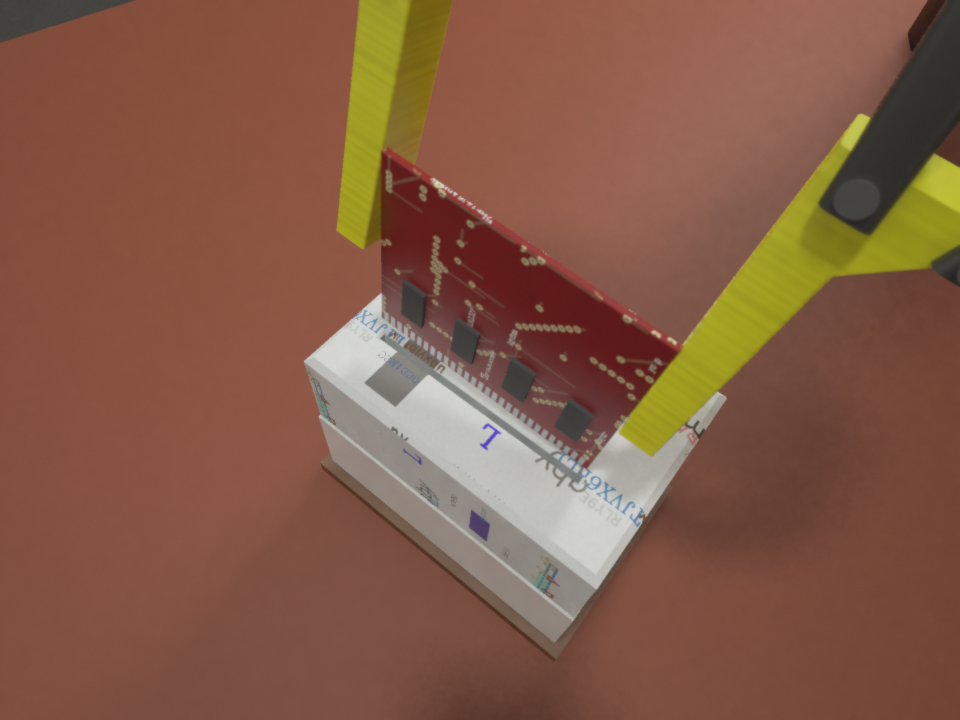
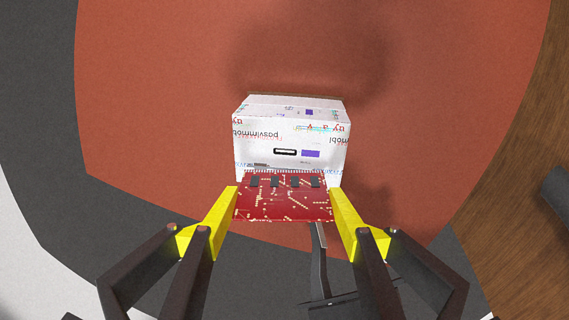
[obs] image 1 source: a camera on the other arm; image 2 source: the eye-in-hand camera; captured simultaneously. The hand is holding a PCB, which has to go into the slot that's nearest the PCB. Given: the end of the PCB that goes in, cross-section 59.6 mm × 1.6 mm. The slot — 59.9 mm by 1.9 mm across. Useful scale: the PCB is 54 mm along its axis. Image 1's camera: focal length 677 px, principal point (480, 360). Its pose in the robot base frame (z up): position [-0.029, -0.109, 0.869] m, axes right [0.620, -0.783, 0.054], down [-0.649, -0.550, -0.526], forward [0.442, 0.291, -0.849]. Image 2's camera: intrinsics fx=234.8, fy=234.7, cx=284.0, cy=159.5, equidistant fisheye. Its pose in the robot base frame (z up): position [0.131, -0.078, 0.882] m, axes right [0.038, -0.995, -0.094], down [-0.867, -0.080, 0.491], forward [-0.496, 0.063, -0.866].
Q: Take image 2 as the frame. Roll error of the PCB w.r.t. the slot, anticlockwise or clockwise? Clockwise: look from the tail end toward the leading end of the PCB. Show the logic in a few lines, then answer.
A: Across its leading end, its midline runs from (245, 170) to (321, 170)
Matched to the slot, that would run from (245, 169) to (321, 171)
So it's rolled about 2° anticlockwise
So: Anticlockwise
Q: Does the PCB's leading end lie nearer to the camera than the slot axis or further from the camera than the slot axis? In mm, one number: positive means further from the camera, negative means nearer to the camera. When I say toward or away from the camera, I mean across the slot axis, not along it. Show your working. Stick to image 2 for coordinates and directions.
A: Image 2: leading end at (283, 170), slot at (284, 169)
Image 1: leading end at (482, 388), slot at (475, 403)
Let g be the gap along the axis, d the offset away from image 2's camera, and s the offset to the right in image 2
s ≈ -0.2 mm
In image 2 it looks 0.8 mm out along the axis: 0.53 g + 0.84 d = 0.8
In image 1 it looks 3.5 mm out along the axis: 0.47 g - 0.68 d - 0.56 s = 3.5
Solving: g = 4.5 mm, d = -1.9 mm
So: -1.9
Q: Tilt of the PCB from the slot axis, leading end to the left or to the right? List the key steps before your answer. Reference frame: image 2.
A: Leading end at (283, 170)
50 mm back along its center line: (283, 216)
If it were straight, that would be at (275, 216)
The difference has a component of 7.8 px to the right
At about 1.72 px/mm, that's 7.8 / 1.72 = 4.5 mm
Its tail end leans asin(4.5 / 50) = 5° that way, so its leading end points to the left
So: Left
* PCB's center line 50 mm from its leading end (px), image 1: (520, 257)
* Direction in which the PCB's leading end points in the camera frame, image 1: [-0.12, 0.47, 0.87]
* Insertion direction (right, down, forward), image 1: [-0.05, 0.53, 0.85]
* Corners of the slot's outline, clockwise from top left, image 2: (247, 165), (321, 171), (321, 173), (247, 167)
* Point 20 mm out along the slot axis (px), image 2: (281, 184)
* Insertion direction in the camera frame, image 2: [0.09, -0.49, 0.87]
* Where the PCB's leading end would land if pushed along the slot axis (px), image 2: (284, 167)
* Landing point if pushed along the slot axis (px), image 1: (481, 397)
